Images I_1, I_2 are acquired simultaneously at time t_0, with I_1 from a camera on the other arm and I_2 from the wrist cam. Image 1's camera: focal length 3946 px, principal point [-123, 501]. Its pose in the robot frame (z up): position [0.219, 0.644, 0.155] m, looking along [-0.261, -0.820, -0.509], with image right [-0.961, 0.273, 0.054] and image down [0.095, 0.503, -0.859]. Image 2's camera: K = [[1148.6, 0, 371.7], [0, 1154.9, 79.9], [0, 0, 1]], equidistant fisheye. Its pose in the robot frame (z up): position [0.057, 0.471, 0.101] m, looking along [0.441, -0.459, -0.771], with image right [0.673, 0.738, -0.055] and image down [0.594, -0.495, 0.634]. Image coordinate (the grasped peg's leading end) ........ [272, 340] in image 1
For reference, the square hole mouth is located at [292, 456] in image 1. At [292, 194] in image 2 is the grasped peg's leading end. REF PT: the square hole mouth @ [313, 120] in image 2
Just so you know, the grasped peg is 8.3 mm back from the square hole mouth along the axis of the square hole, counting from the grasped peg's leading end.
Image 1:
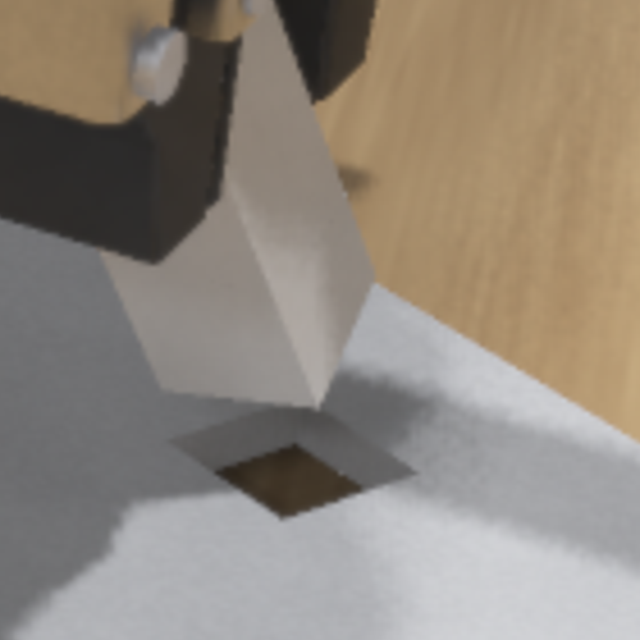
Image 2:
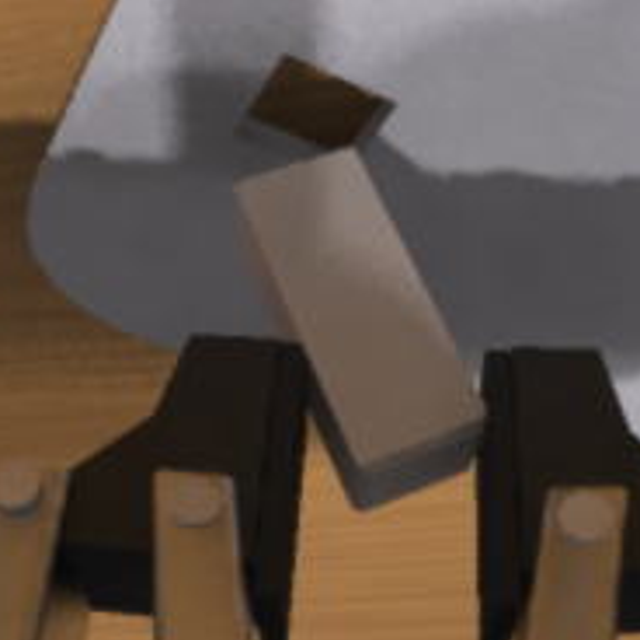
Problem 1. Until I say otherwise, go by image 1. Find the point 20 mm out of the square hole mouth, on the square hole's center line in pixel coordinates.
[321, 220]
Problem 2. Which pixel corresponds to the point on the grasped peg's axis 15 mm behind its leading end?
[217, 208]
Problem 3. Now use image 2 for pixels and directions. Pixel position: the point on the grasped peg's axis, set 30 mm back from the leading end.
[408, 442]
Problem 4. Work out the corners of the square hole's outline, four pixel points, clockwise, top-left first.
[284, 52], [398, 103], [340, 181], [232, 136]
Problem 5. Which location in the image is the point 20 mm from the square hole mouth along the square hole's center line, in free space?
[294, 257]
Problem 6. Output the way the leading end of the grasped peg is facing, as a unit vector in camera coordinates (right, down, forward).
[-0.39, -0.73, 0.56]
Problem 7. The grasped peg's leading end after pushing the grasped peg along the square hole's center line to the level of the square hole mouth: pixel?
[300, 141]
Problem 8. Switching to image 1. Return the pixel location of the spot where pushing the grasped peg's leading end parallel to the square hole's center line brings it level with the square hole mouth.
[260, 436]
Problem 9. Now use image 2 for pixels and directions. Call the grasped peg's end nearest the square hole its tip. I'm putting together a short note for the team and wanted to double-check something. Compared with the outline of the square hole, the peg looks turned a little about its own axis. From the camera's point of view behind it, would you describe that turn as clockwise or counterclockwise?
Counterclockwise
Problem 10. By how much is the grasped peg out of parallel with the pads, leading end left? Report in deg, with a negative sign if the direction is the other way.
26
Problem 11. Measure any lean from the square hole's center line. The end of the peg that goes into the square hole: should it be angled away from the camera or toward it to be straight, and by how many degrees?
Away from the camera, 9°
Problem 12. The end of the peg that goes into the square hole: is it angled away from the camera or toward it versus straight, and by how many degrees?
Toward the camera, 9°
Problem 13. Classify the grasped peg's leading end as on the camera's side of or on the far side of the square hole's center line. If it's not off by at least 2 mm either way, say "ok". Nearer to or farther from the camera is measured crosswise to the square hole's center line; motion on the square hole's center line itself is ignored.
far side
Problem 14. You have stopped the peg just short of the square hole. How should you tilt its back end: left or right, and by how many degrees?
Left, 28°
